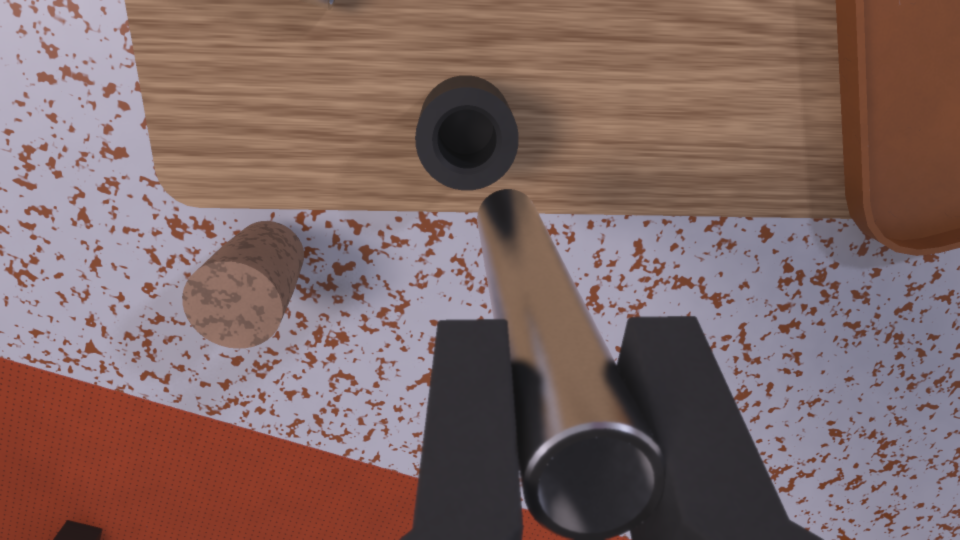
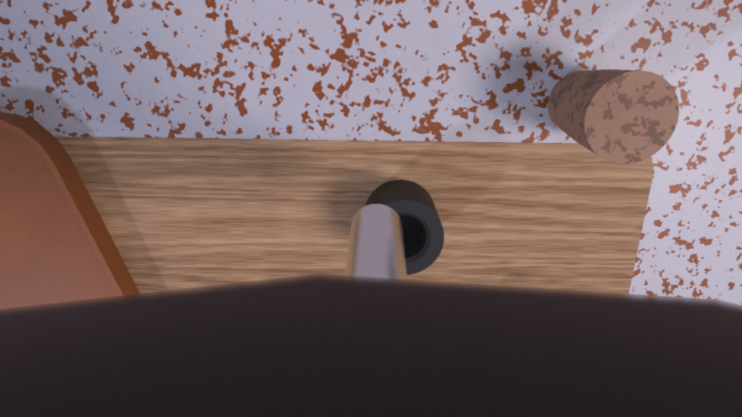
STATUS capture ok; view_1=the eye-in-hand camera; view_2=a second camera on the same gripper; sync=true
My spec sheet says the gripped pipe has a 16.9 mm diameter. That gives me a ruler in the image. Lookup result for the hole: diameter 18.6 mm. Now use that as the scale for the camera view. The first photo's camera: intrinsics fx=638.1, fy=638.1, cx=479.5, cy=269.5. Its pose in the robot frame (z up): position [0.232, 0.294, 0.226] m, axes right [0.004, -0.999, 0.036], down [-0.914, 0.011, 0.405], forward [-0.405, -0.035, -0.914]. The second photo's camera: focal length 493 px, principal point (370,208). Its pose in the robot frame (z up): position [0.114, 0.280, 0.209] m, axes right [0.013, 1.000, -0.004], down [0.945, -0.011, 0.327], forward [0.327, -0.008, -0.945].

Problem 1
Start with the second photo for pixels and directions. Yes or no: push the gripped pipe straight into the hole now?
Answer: No. Swing the gripped pipe's tail end 3° nearer to the camera, pivoting on its tip. Shift the gripped pipe 9.3 mm to the right and 16.6 mm further from the camera. Then slide it straight in.
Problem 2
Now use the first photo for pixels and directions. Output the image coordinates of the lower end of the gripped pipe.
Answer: (507,218)
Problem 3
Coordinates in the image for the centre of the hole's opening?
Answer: (467,140)
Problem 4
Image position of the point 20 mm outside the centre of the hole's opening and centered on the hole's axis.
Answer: (468,156)
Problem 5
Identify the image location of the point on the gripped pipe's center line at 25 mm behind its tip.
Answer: (516,246)
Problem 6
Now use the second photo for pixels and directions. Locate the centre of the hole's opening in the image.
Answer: (403,238)
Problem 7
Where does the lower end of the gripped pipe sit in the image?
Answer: (376,227)
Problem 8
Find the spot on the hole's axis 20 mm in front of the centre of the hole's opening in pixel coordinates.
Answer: (406,260)
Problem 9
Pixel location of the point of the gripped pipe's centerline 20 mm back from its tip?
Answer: (375,255)
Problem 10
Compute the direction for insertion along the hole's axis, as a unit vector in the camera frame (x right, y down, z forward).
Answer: [0.00, -0.33, 0.95]
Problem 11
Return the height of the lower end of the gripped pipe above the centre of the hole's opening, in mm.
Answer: 27.9 mm
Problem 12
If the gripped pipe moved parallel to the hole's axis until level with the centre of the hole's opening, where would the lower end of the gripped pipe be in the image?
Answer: (376,201)
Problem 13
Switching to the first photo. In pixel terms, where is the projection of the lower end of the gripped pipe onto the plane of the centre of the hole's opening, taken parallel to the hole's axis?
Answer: (500,189)
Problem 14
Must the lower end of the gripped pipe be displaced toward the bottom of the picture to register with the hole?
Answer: No
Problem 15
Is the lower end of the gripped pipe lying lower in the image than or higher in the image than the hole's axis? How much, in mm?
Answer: Lower, 15.8 mm
